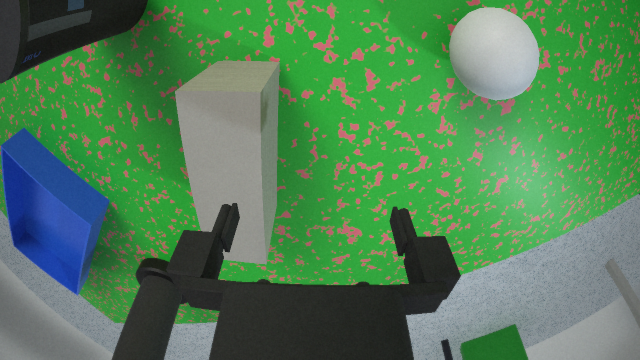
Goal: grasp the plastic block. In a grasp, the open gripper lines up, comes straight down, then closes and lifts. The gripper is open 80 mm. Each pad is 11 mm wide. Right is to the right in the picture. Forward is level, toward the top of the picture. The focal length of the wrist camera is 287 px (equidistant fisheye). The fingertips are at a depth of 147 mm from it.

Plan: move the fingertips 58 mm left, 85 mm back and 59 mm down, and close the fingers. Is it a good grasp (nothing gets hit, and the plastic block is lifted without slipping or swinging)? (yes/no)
no

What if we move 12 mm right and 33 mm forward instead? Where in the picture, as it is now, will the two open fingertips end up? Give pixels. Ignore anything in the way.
(253, 154) and (426, 159)

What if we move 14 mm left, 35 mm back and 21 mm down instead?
(234, 228) and (355, 232)

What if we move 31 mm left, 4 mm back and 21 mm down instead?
(200, 191) and (330, 195)

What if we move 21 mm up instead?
(229, 239) and (398, 243)
